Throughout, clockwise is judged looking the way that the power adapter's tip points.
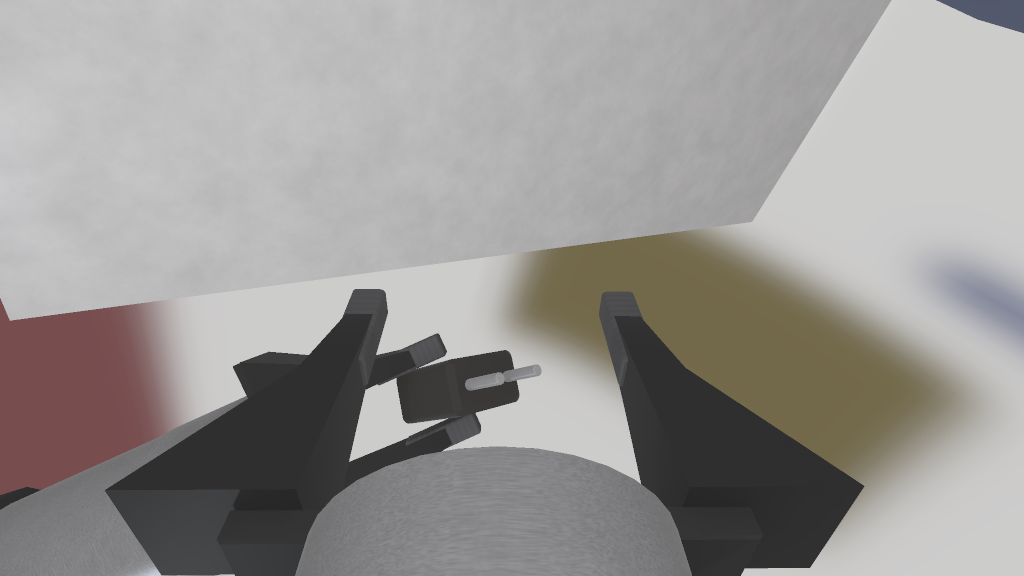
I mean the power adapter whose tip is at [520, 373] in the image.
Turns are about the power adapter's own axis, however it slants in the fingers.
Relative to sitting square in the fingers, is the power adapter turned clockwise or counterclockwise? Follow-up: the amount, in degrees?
counterclockwise, 17°
